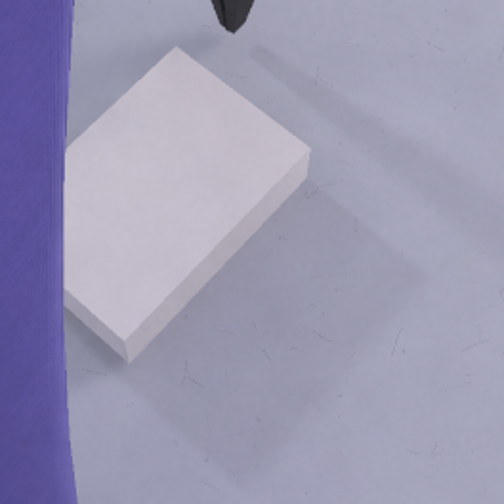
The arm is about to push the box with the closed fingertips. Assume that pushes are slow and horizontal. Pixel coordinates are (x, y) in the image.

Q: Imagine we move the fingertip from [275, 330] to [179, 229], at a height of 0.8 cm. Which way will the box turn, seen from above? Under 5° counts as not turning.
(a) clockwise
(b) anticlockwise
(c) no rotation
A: c
